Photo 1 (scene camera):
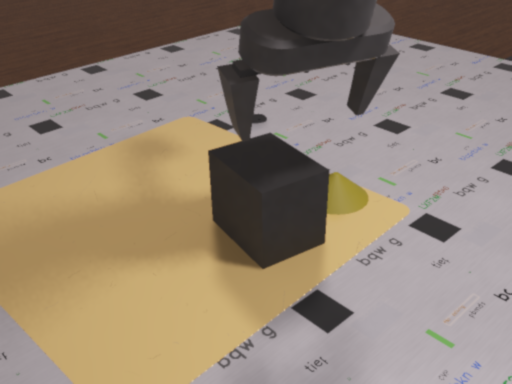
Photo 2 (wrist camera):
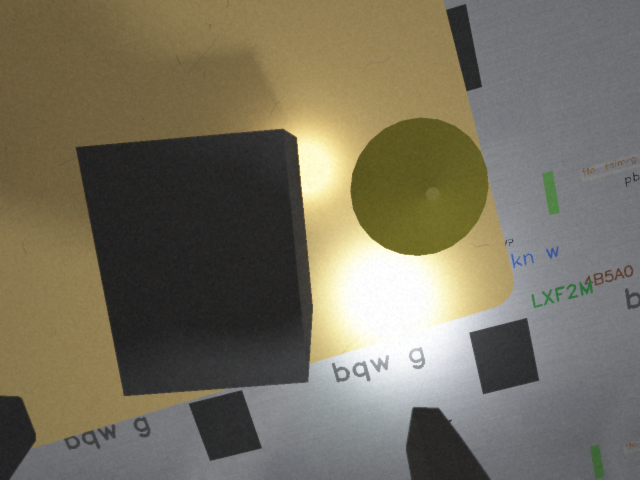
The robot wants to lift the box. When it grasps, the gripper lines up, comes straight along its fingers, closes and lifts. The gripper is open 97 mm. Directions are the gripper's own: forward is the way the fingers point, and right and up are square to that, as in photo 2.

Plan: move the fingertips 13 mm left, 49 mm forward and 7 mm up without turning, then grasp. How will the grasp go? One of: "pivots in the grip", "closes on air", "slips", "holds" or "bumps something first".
holds

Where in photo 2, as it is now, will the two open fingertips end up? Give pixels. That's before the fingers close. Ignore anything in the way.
(75, 288) and (351, 295)

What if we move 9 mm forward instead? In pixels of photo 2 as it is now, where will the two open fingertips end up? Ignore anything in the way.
(49, 390) and (403, 400)

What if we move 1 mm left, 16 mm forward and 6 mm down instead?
(65, 384) and (393, 393)
